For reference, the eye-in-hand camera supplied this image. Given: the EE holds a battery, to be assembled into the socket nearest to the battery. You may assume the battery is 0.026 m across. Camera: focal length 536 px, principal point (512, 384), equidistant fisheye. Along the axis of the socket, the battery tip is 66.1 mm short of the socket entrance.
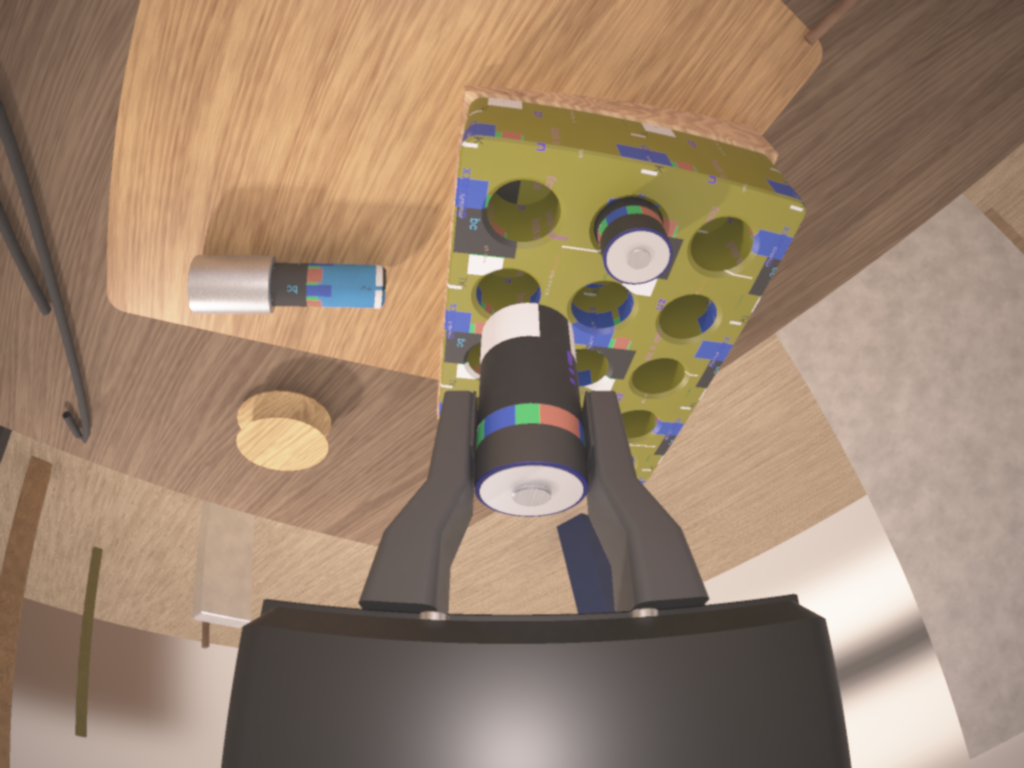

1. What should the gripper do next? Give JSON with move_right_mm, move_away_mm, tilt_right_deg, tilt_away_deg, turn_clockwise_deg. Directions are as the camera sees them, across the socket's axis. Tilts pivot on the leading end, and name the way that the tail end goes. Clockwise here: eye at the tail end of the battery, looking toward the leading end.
{"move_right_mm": 0.1, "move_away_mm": 0.0, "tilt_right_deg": 0, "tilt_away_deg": 0, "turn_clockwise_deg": 0}
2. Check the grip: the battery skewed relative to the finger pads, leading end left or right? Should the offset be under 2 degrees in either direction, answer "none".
none
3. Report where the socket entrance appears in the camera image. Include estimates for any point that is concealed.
(524, 214)
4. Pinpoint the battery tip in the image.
(527, 336)
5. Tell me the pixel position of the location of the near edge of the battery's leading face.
(526, 302)
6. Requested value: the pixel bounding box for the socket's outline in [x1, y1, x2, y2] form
[486, 182, 561, 244]
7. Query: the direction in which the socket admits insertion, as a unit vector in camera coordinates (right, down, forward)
[0.00, -0.76, 0.65]
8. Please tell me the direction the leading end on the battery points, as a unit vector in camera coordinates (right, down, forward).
[0.00, -0.76, 0.65]
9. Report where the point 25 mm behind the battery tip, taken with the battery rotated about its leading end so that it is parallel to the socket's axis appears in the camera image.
(529, 405)
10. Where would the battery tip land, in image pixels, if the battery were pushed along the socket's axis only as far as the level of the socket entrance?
(523, 214)
